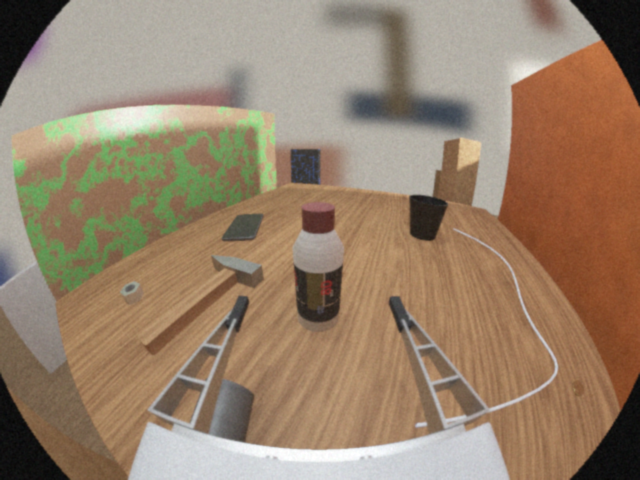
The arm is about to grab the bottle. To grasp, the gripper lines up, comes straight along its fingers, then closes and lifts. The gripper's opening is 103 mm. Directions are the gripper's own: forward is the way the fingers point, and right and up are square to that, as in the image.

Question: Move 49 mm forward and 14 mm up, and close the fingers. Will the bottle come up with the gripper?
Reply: Yes

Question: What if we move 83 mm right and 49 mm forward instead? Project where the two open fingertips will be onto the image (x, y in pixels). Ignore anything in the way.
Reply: (354, 265) and (449, 262)

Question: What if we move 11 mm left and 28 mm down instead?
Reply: (243, 324) and (369, 326)

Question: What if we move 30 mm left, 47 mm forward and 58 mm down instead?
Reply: (244, 309) and (339, 312)

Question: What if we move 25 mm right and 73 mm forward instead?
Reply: (292, 252) and (392, 252)

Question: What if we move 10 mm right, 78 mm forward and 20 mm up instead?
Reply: (277, 232) and (380, 232)

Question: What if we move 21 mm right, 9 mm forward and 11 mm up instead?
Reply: (276, 281) and (413, 279)

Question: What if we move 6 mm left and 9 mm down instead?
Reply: (243, 307) and (378, 309)

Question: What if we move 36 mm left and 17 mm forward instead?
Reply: (215, 283) and (339, 287)
